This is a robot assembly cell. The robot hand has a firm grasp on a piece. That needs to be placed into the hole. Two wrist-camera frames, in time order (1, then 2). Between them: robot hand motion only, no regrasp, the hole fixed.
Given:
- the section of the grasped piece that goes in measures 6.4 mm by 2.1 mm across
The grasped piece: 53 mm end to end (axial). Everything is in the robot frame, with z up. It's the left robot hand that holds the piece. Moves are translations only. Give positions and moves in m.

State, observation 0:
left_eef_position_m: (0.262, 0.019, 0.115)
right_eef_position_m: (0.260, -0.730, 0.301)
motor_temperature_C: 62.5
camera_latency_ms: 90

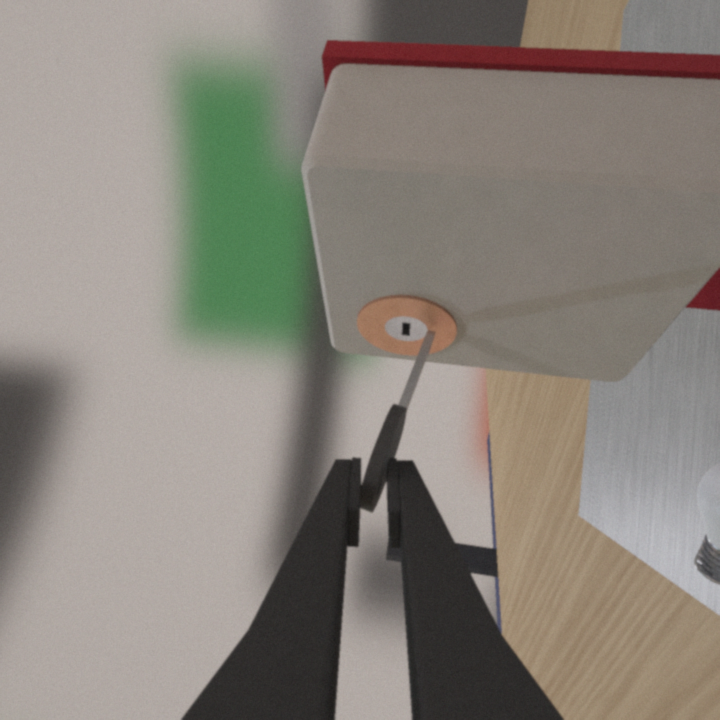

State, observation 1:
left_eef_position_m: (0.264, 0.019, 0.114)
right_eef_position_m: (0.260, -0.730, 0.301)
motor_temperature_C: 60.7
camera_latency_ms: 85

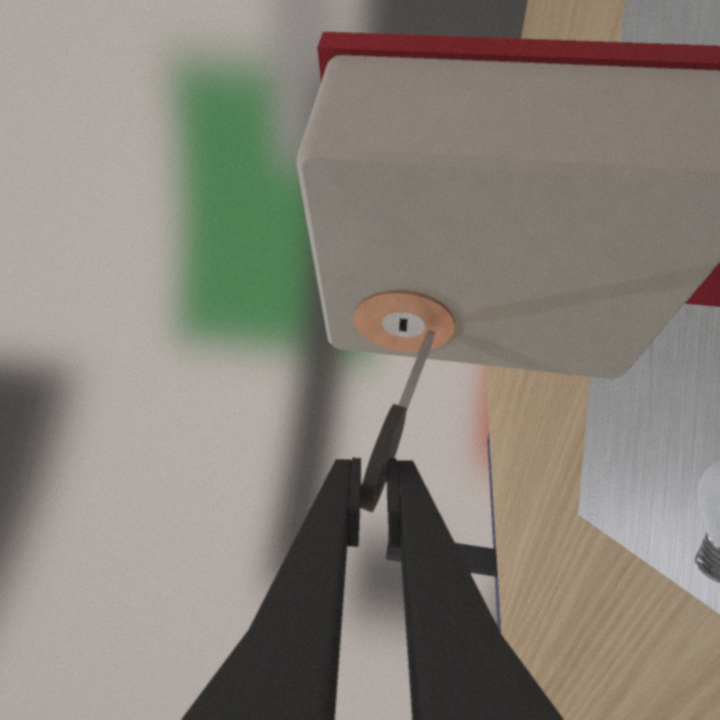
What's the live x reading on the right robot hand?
0.260 m
